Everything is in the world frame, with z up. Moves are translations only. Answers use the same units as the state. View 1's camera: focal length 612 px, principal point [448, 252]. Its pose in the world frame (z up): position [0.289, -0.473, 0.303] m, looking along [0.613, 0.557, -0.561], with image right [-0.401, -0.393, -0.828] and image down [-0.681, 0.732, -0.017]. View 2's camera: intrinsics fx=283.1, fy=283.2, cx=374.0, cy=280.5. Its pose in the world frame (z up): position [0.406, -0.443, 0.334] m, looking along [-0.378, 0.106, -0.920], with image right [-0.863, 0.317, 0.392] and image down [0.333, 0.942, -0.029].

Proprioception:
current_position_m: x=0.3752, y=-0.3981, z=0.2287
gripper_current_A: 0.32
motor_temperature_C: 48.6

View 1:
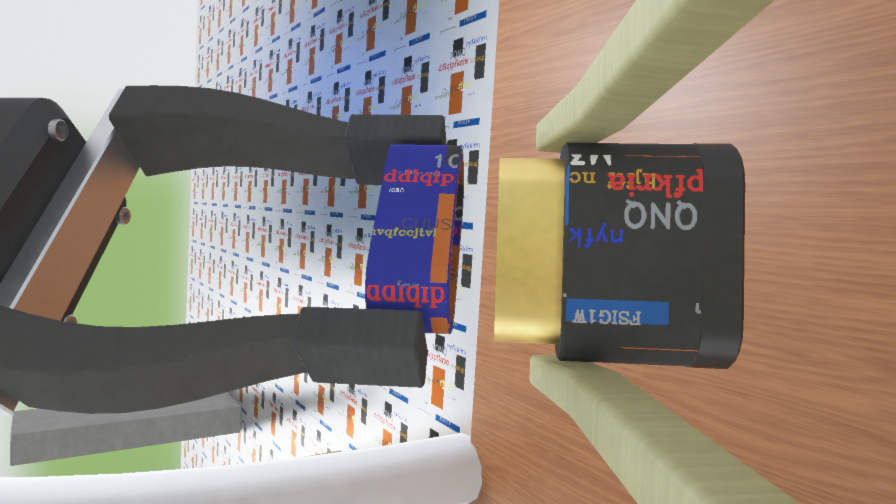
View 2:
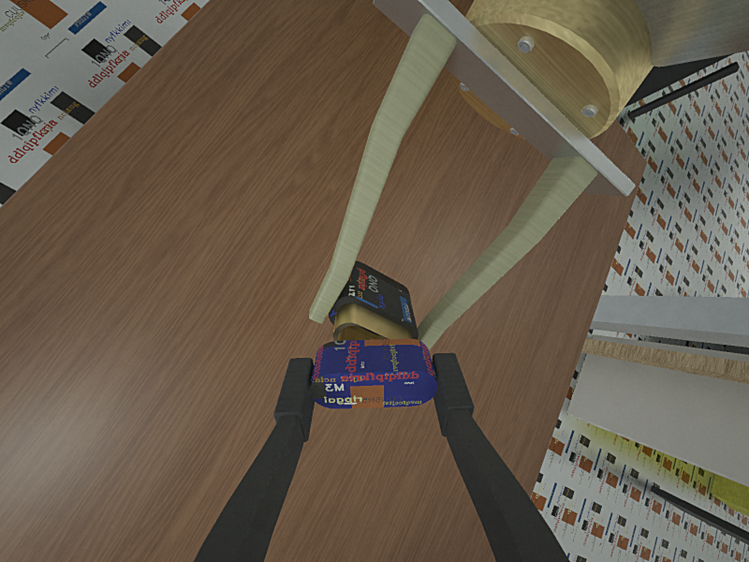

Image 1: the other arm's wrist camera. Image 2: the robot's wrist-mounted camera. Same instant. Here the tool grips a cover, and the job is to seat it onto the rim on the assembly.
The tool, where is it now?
x=0.3752, y=-0.3981, z=0.2287
